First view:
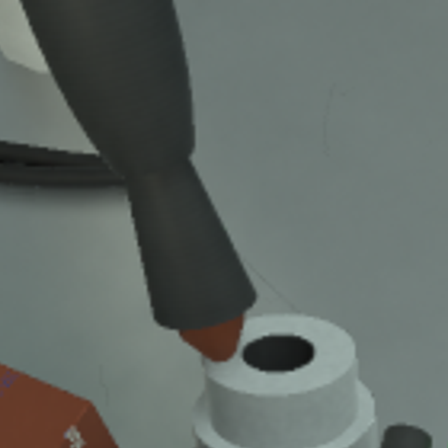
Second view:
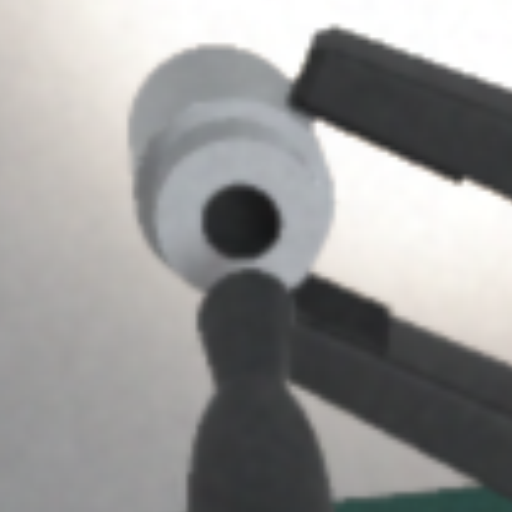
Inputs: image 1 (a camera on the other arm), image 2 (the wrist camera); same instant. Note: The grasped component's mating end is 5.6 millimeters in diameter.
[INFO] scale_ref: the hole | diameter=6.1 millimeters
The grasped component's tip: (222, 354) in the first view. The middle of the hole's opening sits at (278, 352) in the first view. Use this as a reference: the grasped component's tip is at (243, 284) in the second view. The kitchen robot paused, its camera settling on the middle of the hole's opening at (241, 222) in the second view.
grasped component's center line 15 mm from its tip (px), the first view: (165, 191)
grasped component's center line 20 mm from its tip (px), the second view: (254, 426)
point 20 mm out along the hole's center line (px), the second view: (262, 313)
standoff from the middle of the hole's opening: 0.8 mm
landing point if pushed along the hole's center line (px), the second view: (242, 281)
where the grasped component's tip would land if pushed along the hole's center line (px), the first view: (223, 362)
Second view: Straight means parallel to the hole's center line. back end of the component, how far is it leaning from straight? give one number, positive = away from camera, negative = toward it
+10°
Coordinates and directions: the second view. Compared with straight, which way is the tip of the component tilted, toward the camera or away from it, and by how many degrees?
Toward the camera, 10°
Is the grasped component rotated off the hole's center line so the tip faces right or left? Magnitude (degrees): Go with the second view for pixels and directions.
right, 4 degrees
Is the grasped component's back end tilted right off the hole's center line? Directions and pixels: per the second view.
no
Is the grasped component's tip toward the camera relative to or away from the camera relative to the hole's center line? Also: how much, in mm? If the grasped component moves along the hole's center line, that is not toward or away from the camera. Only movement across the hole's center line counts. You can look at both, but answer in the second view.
away, 4.7 mm
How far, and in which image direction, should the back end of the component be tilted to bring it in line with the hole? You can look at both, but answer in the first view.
11° to the right
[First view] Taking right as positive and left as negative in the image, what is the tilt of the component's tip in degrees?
11°
